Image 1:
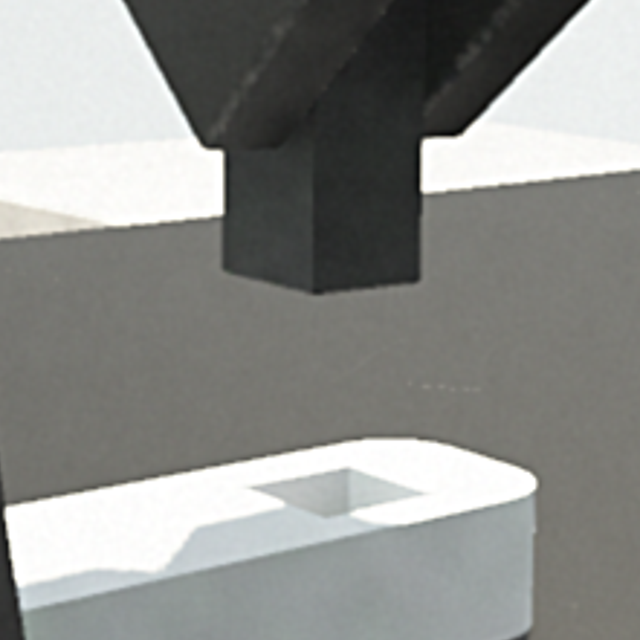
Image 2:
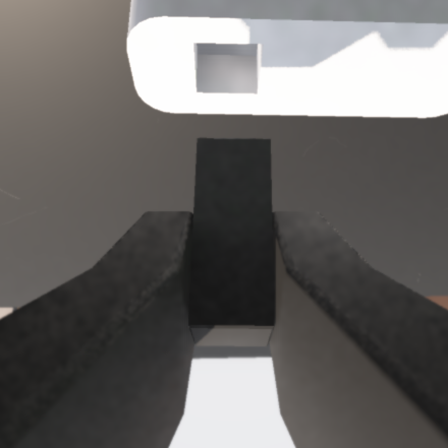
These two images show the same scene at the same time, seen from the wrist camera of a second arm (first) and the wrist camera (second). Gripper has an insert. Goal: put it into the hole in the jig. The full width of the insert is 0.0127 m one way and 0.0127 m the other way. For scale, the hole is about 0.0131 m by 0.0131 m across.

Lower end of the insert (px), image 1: (322, 279)
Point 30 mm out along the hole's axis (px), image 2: (227, 202)
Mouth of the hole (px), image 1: (337, 490)

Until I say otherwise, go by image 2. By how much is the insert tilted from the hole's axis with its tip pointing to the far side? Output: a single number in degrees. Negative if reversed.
0
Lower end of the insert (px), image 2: (233, 158)
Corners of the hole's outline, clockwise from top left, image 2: (193, 42), (263, 44), (257, 94), (196, 93)

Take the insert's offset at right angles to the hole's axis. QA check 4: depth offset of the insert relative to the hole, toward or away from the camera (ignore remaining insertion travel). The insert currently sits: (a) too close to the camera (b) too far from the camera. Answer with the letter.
b

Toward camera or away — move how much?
0.7 mm toward the camera.
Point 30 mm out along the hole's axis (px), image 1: (335, 173)
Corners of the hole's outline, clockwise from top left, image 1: (239, 486), (348, 464), (435, 494), (326, 518)
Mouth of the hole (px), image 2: (227, 70)
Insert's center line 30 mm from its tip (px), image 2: (231, 314)
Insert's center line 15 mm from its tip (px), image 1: (322, 112)
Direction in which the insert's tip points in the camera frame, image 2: [0.01, -0.93, 0.36]
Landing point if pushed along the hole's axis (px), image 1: (323, 491)
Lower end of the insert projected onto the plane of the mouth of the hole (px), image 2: (233, 72)

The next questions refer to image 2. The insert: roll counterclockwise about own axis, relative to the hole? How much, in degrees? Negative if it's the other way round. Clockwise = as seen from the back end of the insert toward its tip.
2
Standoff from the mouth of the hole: 2.03 cm

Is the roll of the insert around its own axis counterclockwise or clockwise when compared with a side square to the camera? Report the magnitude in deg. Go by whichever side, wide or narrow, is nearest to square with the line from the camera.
0°
